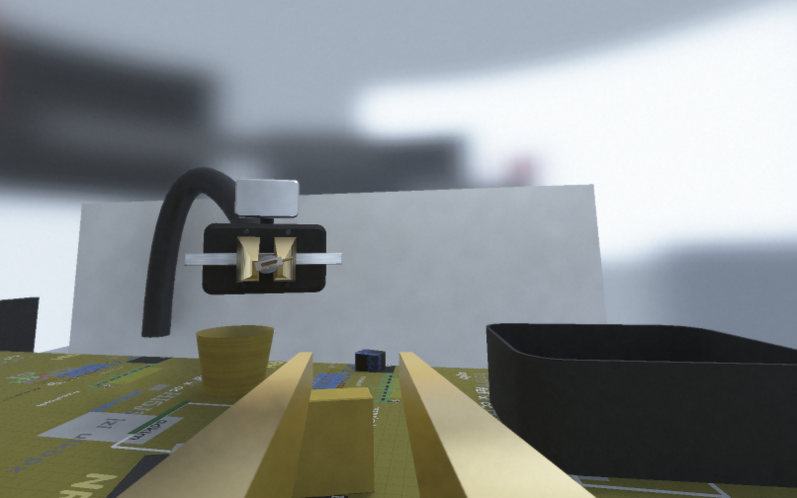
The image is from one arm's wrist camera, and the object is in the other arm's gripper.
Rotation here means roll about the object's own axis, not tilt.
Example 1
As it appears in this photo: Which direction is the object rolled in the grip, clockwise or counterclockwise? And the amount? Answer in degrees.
Counterclockwise, 14°
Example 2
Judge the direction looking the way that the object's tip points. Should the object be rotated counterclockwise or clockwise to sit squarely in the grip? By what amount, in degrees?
Counterclockwise, 14°
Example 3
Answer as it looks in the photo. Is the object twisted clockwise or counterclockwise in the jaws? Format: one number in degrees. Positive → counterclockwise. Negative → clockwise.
14
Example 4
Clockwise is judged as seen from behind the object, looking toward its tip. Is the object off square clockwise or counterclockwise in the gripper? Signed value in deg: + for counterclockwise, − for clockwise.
-14
